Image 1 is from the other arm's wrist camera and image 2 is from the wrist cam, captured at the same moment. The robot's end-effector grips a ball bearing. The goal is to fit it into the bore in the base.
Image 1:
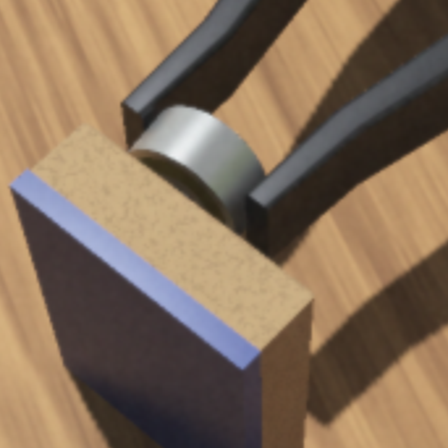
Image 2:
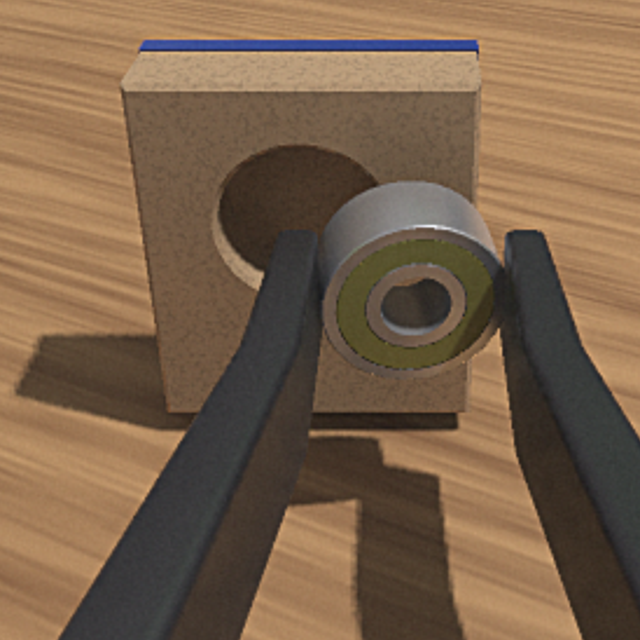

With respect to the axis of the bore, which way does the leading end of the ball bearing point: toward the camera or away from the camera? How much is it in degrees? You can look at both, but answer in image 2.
toward, 1°

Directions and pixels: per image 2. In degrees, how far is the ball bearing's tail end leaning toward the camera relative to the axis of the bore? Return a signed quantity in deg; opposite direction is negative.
-1

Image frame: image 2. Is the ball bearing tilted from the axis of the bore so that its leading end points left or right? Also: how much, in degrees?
left, 9°

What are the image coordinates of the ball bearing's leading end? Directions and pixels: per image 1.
[177, 203]

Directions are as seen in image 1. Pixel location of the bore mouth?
[207, 279]

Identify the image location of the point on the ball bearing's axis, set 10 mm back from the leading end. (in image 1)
[202, 172]

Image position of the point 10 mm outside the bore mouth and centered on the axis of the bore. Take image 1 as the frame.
[238, 249]

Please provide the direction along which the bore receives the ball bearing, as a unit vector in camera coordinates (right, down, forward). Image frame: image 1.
[-0.67, 0.70, -0.25]

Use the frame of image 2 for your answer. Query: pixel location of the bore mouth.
[302, 226]

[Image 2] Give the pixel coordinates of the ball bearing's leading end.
[403, 258]

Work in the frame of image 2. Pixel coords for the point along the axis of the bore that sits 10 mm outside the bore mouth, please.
[297, 255]

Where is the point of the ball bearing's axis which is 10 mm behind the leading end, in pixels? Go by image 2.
[412, 292]

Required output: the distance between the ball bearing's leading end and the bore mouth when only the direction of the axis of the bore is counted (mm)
10.1 mm

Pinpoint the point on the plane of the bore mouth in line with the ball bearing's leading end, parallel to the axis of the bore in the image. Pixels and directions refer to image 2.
[404, 228]

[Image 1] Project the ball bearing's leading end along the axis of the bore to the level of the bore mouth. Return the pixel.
[146, 232]
